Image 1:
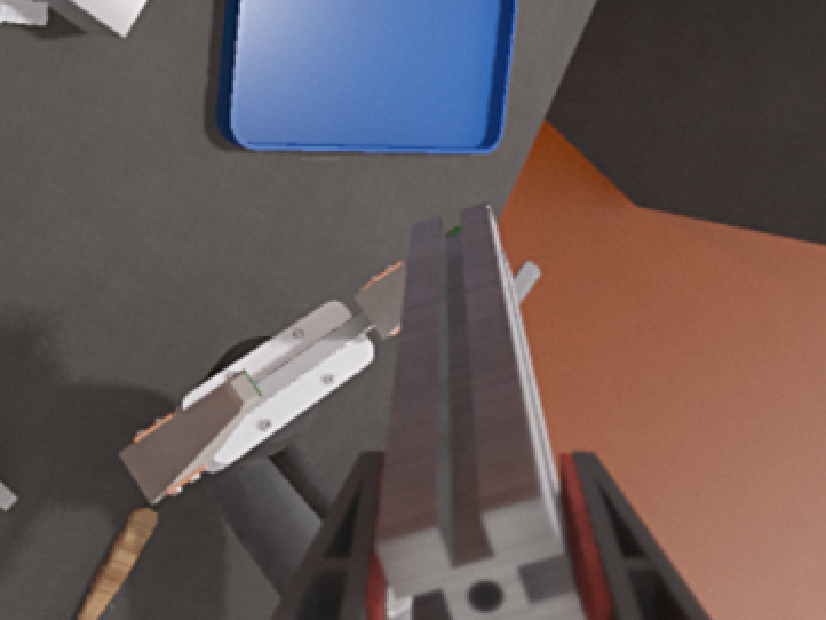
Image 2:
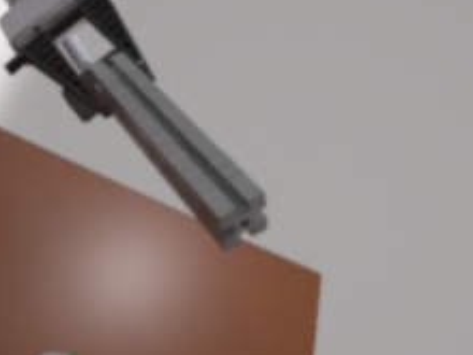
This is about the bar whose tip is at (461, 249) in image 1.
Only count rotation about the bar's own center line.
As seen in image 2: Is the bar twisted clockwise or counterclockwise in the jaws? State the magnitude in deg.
18° clockwise
